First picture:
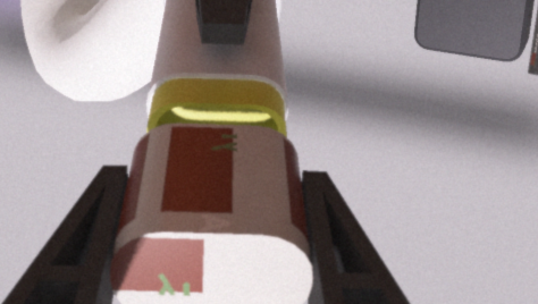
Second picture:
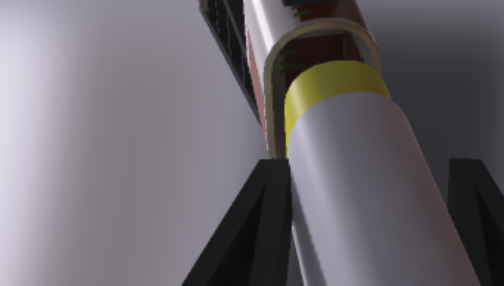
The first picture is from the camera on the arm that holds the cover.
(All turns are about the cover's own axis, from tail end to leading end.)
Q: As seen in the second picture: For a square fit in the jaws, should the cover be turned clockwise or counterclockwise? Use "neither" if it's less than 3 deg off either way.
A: neither
